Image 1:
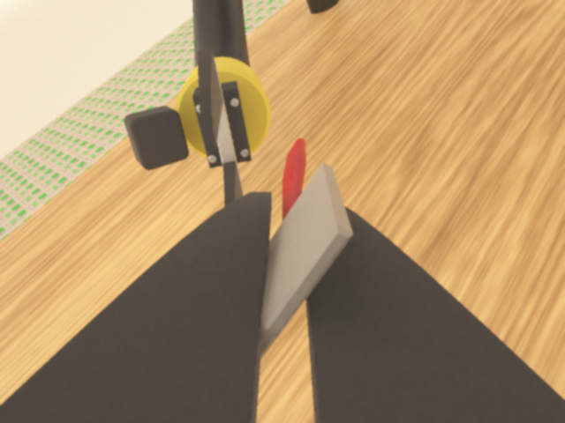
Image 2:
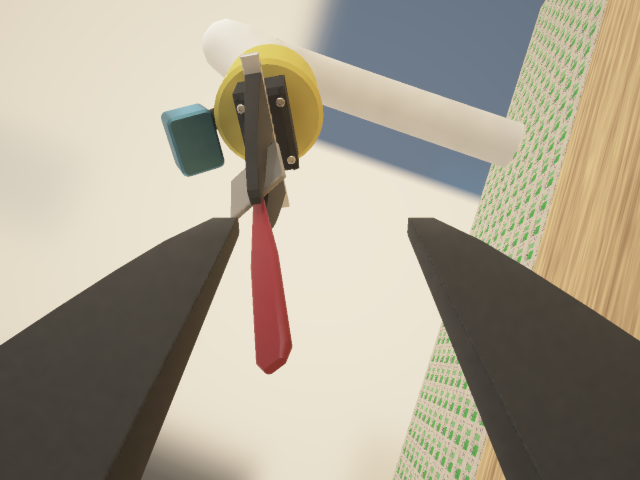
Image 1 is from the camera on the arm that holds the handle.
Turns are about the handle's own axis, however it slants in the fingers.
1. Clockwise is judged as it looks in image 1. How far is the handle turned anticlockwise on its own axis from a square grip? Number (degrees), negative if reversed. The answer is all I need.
-32
